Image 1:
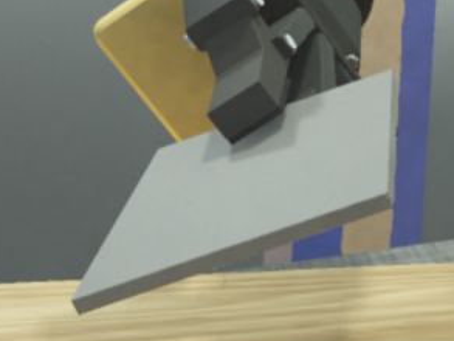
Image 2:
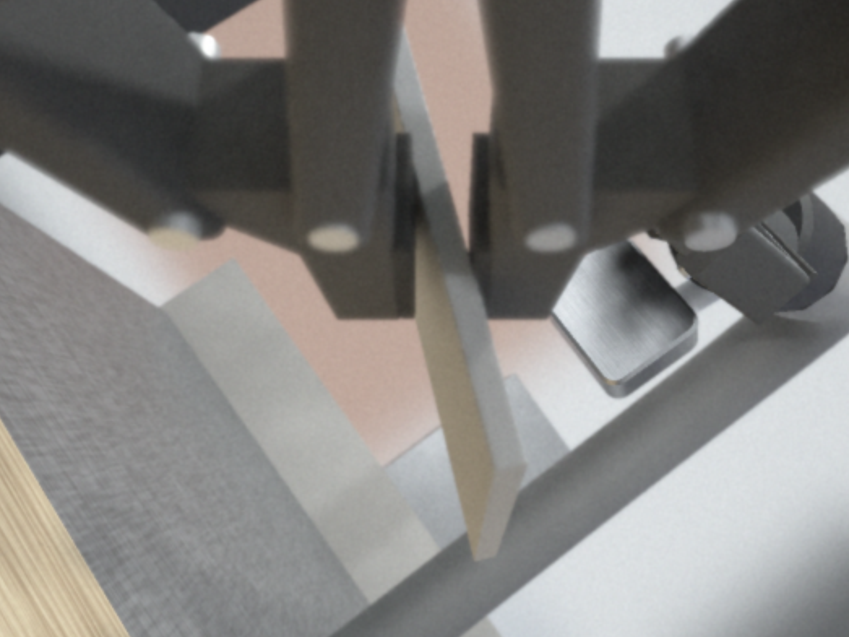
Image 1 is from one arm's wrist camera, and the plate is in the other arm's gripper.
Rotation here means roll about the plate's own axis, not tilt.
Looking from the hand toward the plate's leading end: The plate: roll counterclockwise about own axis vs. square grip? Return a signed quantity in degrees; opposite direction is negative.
+13
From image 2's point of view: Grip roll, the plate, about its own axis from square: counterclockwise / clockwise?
Counterclockwise
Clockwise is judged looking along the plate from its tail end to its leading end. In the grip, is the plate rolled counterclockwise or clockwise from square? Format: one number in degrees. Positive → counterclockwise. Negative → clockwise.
+13
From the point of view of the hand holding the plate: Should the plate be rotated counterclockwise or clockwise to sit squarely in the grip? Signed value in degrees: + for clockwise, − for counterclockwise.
+13
